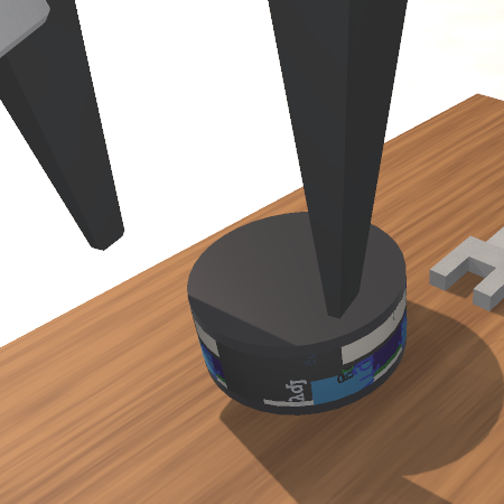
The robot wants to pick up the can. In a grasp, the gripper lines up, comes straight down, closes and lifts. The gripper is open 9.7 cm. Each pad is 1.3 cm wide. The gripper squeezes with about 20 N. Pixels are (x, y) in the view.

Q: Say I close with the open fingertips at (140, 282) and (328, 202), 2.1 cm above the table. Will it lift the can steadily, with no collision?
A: No.
